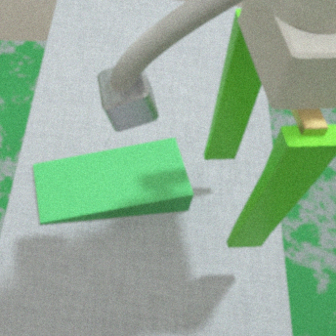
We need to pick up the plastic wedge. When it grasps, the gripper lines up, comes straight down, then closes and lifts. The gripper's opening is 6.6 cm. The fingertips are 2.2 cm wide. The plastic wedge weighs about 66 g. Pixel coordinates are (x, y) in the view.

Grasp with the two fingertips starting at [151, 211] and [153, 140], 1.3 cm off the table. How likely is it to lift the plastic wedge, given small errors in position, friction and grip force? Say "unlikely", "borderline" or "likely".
borderline
